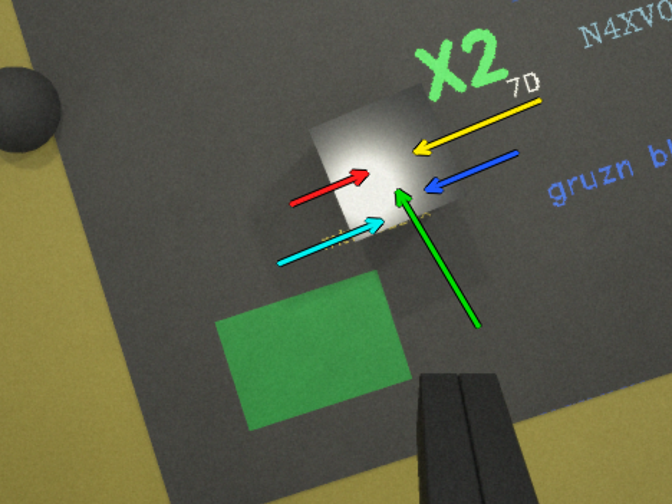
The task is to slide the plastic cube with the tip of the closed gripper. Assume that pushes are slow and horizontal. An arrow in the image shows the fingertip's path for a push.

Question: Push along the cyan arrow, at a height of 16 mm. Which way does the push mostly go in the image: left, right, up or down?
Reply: right

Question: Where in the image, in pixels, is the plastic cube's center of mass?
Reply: (385, 165)

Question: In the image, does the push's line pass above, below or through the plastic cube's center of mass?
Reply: Below it

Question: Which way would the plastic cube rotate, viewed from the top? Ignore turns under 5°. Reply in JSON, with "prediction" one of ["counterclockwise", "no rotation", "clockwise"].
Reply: {"prediction": "counterclockwise"}
